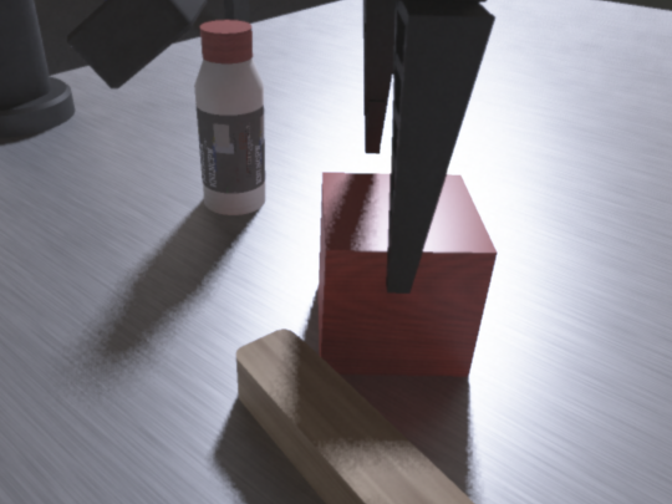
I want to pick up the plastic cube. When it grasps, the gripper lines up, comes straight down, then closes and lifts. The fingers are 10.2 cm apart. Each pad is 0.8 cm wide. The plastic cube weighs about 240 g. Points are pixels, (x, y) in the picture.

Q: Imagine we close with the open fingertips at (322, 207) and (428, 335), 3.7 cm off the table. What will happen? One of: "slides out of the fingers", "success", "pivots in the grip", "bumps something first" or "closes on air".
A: success
